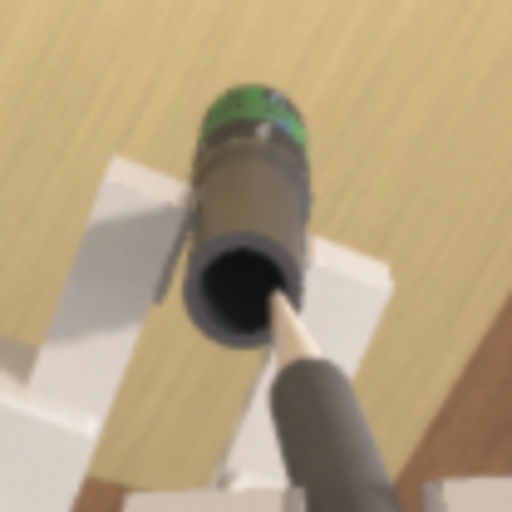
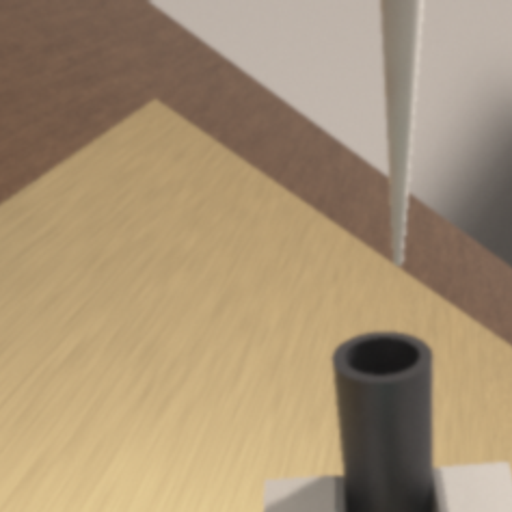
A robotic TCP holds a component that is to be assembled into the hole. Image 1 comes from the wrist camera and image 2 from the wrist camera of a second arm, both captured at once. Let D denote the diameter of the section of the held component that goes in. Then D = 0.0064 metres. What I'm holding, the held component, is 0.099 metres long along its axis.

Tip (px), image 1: (277, 298)
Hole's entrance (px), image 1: (243, 291)
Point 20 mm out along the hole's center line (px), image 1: (239, 339)
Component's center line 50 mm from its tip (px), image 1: (318, 420)
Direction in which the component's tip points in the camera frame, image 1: [-0.13, -0.35, 0.93]
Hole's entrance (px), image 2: (382, 355)
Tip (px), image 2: (397, 263)
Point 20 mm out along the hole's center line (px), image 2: (376, 224)
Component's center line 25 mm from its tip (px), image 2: (400, 68)
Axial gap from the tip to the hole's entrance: 13 mm
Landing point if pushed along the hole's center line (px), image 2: (400, 341)
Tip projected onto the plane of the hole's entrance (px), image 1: (278, 270)

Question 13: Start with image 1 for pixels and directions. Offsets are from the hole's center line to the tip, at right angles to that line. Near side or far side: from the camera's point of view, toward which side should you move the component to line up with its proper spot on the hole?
Far side

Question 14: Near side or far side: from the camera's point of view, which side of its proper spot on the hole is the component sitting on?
Near side

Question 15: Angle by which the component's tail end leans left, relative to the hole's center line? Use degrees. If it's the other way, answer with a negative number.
-4

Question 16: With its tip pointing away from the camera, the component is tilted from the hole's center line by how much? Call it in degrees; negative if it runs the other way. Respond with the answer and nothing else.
3

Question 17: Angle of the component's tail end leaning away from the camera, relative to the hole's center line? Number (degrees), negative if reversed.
-3

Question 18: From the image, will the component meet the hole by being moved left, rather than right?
Yes

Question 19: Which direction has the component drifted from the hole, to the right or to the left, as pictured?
It has drifted to the right.

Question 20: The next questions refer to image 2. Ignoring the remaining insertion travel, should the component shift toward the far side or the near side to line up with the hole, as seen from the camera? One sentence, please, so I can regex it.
It should shift toward the near side.

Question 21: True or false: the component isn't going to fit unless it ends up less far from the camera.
True
